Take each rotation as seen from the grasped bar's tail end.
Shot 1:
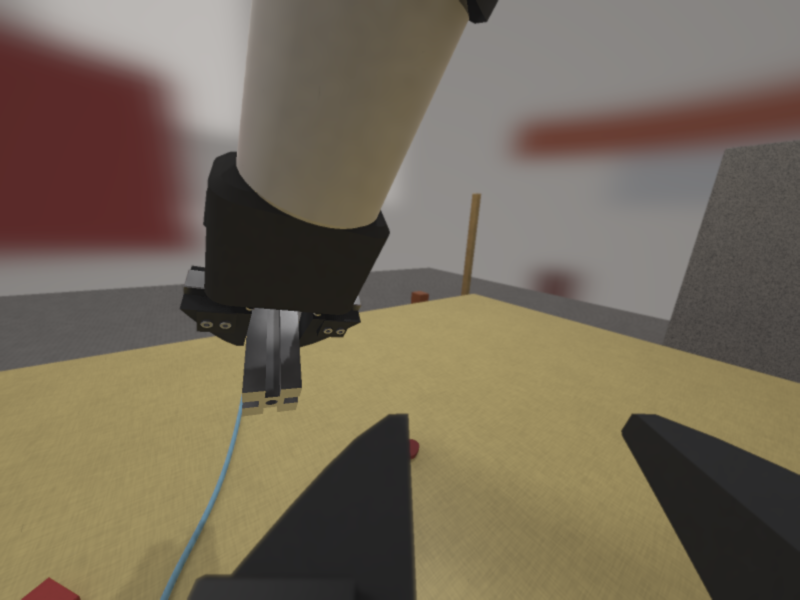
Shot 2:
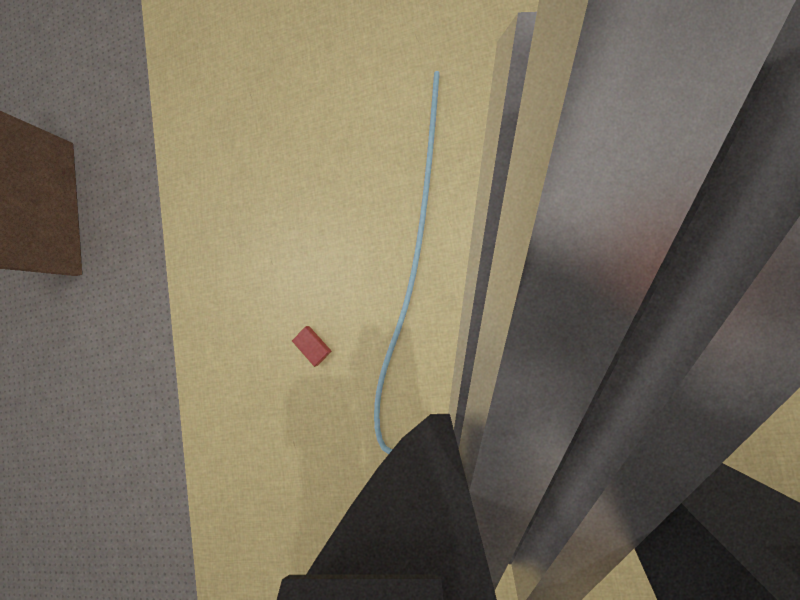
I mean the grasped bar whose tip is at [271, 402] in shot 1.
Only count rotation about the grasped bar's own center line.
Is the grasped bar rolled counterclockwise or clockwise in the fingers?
Clockwise
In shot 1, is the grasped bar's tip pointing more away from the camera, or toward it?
Toward
